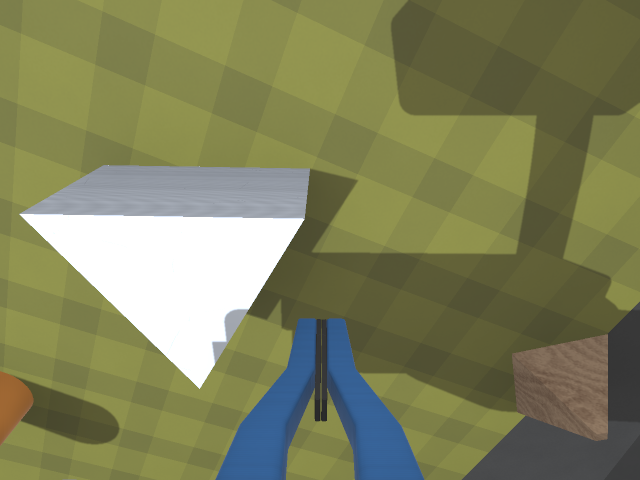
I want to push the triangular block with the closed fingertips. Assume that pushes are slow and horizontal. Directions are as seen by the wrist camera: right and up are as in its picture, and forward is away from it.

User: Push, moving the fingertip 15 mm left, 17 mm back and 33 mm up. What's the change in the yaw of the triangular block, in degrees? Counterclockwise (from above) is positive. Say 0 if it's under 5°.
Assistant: 28

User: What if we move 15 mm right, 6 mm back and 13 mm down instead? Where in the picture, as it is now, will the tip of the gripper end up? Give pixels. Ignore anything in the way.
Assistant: [372, 376]

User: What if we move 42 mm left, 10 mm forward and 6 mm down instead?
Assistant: [194, 339]

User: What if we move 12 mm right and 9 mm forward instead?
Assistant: [356, 323]

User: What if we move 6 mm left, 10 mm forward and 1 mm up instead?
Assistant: [304, 319]

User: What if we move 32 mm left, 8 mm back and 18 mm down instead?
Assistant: [212, 397]

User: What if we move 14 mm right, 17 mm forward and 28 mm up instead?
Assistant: [360, 239]
